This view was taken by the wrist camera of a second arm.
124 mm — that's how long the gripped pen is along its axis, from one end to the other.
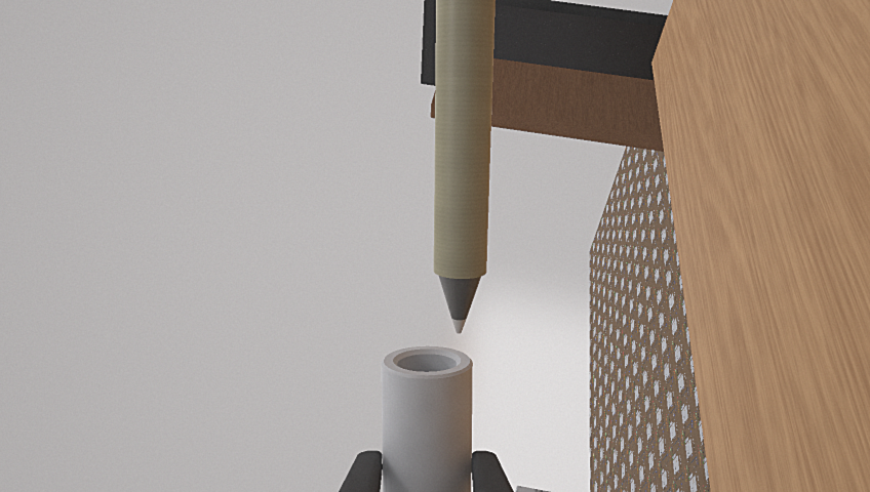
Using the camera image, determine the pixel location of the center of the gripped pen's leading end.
[458, 332]
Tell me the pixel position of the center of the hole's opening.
[426, 359]
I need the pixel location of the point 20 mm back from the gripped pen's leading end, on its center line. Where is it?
[461, 202]
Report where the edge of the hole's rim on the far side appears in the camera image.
[427, 350]
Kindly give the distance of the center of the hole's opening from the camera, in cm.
10.0 cm
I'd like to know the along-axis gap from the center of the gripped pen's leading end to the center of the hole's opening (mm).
6
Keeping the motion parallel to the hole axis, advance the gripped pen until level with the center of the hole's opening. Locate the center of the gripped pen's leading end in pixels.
[458, 367]
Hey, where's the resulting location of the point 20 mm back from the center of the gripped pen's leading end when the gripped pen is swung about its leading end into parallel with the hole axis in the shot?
[459, 201]
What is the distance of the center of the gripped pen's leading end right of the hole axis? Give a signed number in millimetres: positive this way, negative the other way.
5
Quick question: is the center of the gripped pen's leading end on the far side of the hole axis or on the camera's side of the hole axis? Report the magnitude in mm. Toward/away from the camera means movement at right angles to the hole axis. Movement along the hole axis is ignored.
3 mm to the camera's side
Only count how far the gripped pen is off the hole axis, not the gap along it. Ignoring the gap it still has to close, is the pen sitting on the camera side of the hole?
Yes
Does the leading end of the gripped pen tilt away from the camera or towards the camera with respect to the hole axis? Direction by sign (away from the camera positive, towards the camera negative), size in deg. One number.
4.8
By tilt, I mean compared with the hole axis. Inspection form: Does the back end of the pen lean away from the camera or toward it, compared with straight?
The back end leans 4.8° toward the camera.
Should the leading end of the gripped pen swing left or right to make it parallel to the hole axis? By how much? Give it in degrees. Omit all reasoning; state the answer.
0.6 degrees right
